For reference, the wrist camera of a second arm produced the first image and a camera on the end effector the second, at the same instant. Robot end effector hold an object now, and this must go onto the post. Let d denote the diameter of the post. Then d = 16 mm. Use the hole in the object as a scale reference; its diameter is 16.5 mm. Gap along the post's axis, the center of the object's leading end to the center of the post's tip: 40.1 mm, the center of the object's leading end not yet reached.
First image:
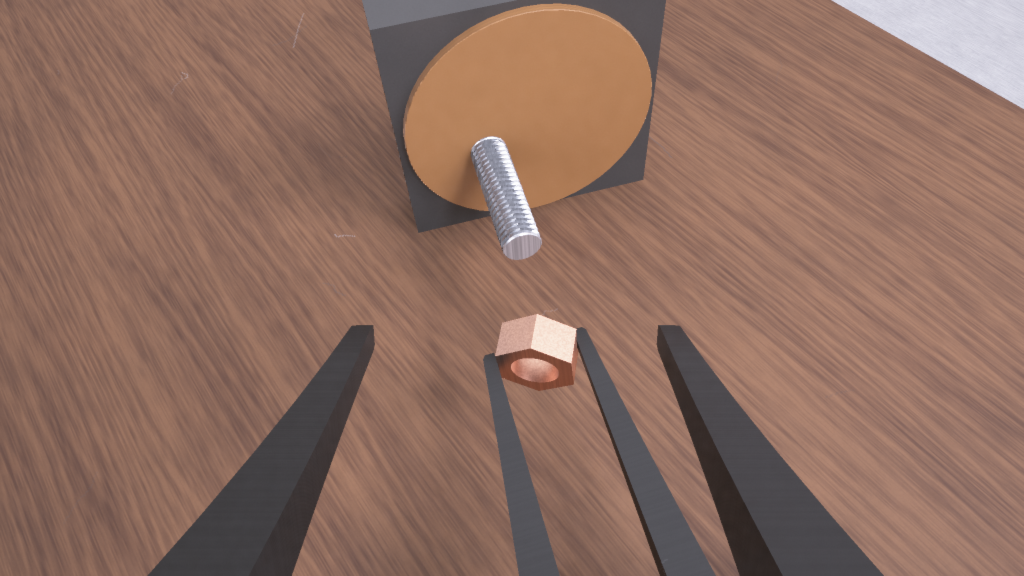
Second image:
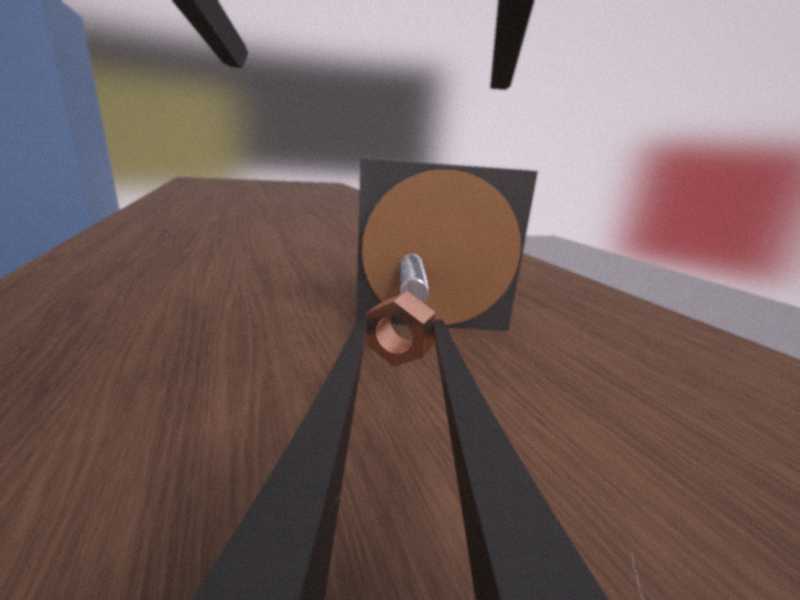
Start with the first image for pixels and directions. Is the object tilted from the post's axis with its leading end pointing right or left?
right
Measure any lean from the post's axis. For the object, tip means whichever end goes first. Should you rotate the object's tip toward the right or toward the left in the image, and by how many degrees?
Toward the left, 25°
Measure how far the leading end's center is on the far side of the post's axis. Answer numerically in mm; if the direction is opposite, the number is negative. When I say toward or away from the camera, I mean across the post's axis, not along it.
-0.9
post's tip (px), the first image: (522, 247)
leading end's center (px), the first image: (540, 336)
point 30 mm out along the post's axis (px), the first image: (544, 310)
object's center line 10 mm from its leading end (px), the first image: (536, 361)
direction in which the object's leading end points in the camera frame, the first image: [0.17, -0.81, 0.56]
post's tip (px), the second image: (414, 292)
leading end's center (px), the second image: (407, 323)
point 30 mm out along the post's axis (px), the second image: (416, 315)
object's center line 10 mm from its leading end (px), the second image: (397, 331)
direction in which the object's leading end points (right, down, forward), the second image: [0.42, -0.31, 0.85]
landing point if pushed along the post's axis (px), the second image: (405, 292)
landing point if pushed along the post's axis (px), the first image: (511, 249)
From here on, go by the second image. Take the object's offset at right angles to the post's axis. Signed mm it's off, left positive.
4.3 mm
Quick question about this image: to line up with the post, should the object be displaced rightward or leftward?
It should be displaced rightward.
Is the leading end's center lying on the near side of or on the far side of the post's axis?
near side
